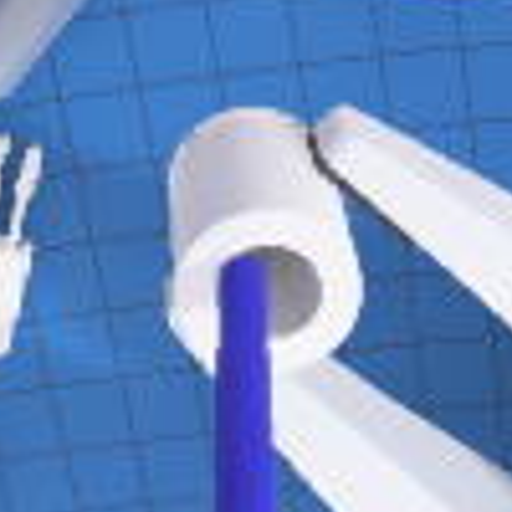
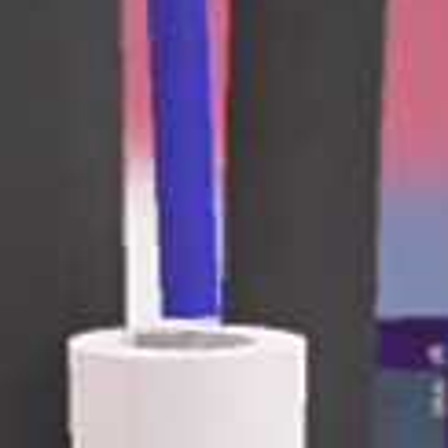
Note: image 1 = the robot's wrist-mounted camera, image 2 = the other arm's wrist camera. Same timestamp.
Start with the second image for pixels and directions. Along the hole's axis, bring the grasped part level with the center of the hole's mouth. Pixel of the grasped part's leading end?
[189, 334]

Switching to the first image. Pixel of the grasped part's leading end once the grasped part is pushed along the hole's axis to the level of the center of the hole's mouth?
[241, 270]

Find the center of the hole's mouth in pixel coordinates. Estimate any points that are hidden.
[268, 293]

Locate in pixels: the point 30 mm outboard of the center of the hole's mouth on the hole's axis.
[288, 424]

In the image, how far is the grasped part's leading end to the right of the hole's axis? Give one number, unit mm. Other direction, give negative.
-2.7

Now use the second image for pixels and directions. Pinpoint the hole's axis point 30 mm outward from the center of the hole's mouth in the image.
[185, 15]

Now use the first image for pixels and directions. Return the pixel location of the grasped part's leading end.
[242, 276]

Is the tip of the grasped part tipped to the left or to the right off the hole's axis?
Right

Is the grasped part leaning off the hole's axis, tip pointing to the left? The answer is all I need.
No

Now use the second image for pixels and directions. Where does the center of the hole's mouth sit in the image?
[187, 340]

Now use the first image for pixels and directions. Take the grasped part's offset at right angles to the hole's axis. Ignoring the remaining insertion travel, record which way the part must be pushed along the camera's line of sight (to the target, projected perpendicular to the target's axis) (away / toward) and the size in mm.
Away, 3.5 mm

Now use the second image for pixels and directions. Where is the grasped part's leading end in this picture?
[189, 316]

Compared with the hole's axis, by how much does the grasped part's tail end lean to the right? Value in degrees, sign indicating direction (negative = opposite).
-2

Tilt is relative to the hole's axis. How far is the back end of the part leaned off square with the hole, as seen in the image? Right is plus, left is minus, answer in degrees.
-2°

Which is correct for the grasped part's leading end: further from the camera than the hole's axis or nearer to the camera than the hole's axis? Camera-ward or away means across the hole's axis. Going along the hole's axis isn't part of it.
Further

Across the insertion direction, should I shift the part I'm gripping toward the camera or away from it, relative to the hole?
I should shift it toward the camera.
